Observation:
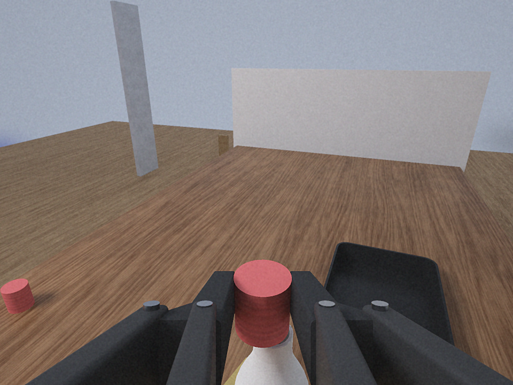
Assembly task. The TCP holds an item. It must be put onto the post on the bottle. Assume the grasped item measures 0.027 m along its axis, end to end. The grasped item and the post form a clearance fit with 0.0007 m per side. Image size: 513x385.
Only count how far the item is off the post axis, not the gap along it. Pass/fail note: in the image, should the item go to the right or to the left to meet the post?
To the right
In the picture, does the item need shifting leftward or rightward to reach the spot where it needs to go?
It needs shifting rightward.
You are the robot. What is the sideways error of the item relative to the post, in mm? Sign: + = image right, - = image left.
-5.2 mm
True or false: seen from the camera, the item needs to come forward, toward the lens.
False
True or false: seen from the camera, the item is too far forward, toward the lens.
True
